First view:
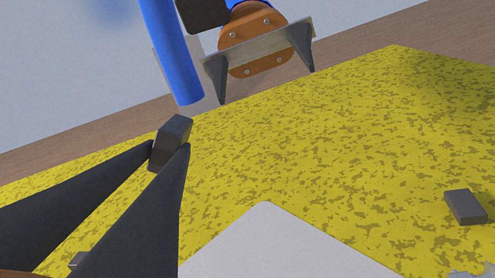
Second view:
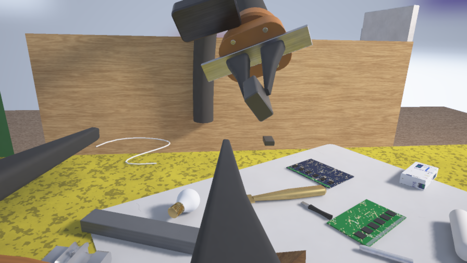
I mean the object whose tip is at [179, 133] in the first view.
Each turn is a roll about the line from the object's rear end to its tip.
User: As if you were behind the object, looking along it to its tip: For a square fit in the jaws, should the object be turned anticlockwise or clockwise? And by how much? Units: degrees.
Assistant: 14° anticlockwise
